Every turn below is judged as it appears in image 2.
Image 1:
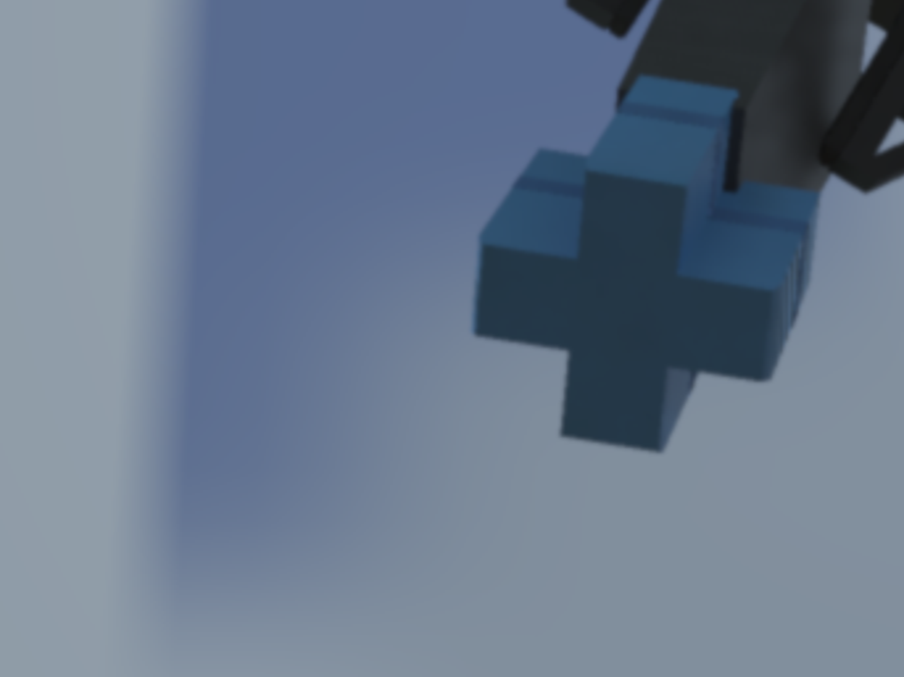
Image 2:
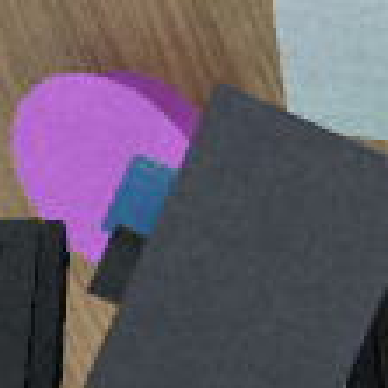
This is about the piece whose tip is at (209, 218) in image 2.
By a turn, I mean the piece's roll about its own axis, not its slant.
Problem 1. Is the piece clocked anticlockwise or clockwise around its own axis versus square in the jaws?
clockwise
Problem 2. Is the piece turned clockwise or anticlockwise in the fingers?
clockwise
